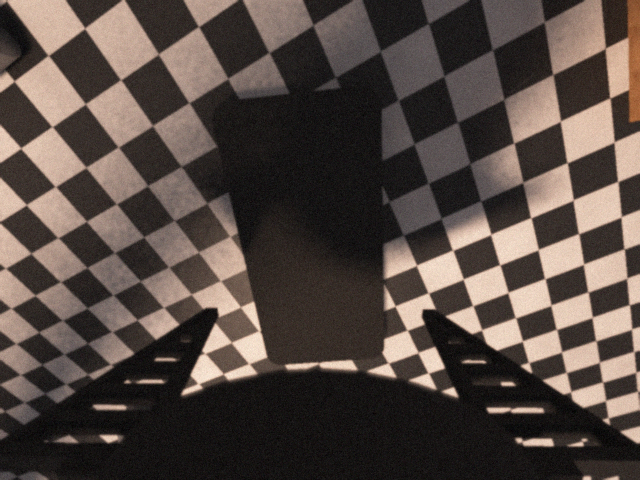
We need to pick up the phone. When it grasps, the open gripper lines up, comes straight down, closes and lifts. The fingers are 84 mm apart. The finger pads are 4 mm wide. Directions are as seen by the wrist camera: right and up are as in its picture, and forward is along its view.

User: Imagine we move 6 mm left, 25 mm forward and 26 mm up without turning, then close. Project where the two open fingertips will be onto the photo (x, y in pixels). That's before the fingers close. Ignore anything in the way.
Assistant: (222, 247) and (391, 248)

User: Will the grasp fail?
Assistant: No.
